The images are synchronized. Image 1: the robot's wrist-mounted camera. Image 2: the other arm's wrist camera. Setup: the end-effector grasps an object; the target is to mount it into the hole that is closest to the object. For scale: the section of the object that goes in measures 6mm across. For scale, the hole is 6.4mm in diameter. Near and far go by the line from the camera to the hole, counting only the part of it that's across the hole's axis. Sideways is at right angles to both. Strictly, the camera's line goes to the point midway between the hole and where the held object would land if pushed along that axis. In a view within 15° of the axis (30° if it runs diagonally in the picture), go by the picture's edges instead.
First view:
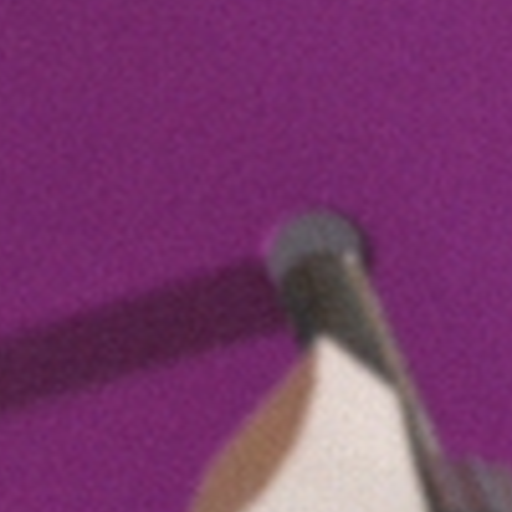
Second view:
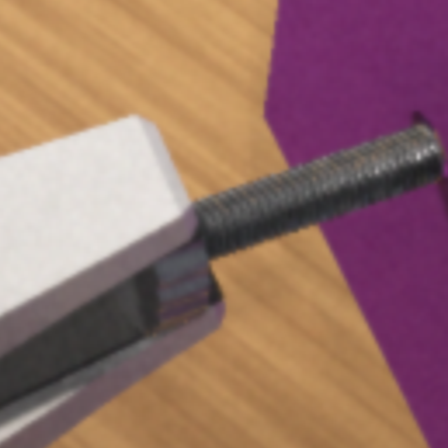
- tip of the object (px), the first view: [319, 283]
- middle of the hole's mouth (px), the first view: [315, 260]
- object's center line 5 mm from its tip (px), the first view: [336, 325]
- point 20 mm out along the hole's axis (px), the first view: [348, 411]
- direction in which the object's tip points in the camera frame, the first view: [-0.22, -0.70, 0.68]
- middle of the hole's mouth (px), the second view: [429, 148]
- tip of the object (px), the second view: [429, 153]
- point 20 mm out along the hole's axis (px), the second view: [248, 224]
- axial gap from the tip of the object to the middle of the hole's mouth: 0.6 mm
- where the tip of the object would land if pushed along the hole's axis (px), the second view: [435, 150]
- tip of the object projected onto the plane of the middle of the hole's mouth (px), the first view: [318, 278]
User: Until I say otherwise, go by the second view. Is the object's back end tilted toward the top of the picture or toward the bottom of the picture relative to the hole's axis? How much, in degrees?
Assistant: 3° up
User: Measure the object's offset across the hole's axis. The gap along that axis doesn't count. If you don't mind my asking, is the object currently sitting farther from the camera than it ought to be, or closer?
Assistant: closer
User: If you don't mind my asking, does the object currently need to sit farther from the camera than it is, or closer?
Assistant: farther
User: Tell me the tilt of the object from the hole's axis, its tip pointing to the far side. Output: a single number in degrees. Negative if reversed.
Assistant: 10
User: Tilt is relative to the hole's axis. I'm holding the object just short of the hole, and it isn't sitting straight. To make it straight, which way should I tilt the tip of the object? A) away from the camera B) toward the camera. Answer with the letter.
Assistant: B
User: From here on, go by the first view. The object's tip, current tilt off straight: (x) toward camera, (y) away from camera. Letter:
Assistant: x
